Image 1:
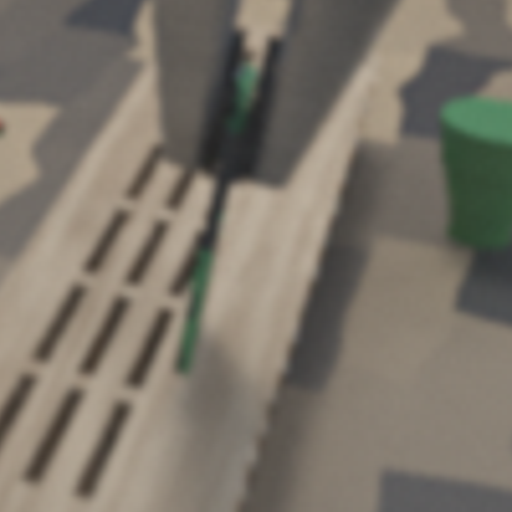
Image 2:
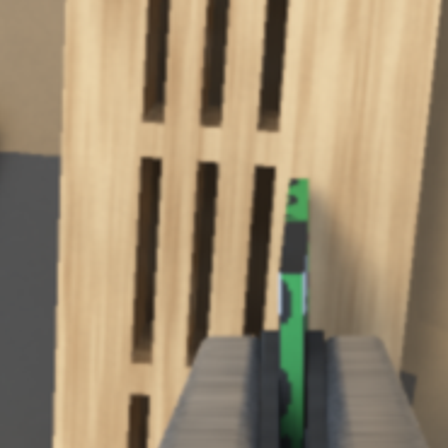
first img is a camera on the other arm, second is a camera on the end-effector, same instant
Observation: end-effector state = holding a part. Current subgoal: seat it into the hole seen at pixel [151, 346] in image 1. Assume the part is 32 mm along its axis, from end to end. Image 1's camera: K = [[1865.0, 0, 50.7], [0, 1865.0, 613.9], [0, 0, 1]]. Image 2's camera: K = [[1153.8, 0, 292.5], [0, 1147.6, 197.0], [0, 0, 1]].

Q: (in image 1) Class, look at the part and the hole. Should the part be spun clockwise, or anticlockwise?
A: clockwise
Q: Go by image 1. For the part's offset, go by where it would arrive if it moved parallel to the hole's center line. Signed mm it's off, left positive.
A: -5 mm
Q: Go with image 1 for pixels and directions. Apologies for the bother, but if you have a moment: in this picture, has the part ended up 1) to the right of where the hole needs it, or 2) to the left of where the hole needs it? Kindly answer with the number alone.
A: 1
